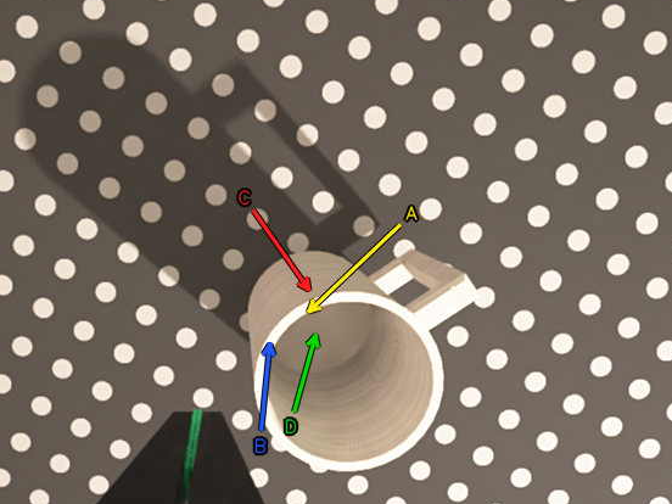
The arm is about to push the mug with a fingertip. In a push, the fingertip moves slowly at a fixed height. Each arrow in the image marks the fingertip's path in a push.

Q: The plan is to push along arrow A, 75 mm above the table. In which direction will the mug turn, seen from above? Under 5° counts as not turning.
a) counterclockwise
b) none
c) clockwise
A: a
